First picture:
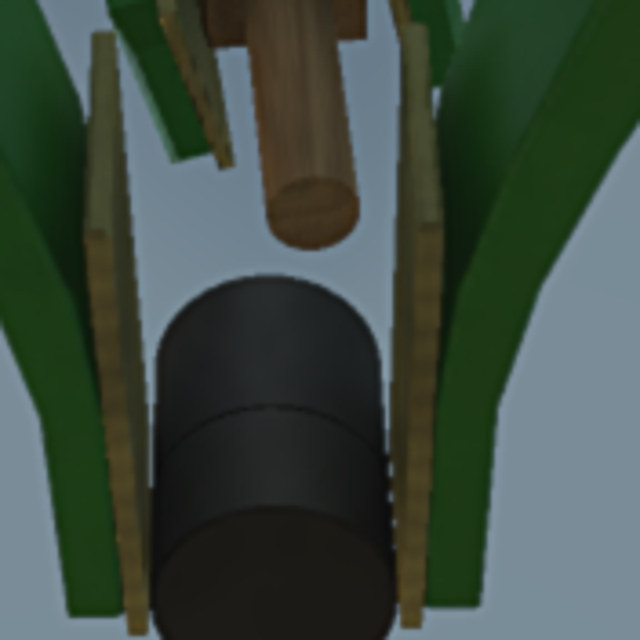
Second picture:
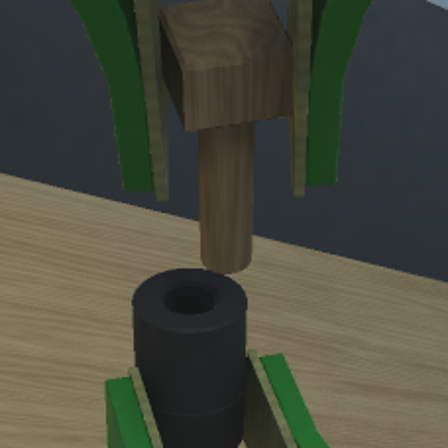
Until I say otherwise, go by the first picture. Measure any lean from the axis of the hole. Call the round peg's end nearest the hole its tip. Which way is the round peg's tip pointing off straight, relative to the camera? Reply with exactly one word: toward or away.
away
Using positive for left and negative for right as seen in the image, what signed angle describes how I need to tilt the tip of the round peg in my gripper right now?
3°
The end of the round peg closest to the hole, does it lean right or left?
It leans right.
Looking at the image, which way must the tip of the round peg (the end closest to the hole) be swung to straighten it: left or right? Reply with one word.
left
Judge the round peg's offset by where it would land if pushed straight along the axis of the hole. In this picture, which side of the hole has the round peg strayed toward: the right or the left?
It has strayed toward the right.
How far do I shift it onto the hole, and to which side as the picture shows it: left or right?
4 mm to the left
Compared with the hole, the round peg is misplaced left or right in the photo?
Right
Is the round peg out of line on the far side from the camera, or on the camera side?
On the camera side, 6 mm.
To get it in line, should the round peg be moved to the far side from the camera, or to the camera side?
To the far side from the camera, 6 mm.
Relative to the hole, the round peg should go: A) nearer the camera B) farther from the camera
B
